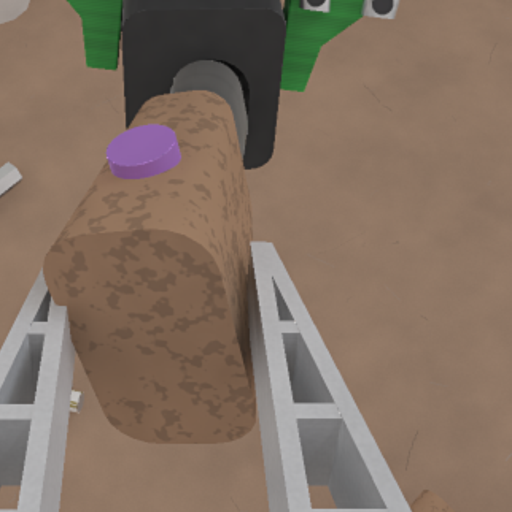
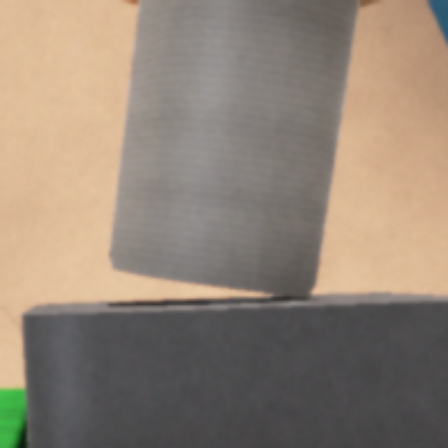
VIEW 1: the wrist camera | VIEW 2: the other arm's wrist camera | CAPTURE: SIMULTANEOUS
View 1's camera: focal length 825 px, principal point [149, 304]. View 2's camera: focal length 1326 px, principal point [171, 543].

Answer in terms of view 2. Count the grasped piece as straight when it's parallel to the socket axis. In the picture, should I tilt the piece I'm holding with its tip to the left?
No
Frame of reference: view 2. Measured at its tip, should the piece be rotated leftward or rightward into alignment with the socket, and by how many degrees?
Rightward, 9.4°
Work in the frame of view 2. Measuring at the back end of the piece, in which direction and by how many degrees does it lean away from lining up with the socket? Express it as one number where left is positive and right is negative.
-9.4°
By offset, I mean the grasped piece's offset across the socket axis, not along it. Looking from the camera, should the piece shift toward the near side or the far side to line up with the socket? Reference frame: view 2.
Far side
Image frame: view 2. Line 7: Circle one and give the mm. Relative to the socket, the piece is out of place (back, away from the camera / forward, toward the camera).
Forward, toward the camera, 2.4 mm
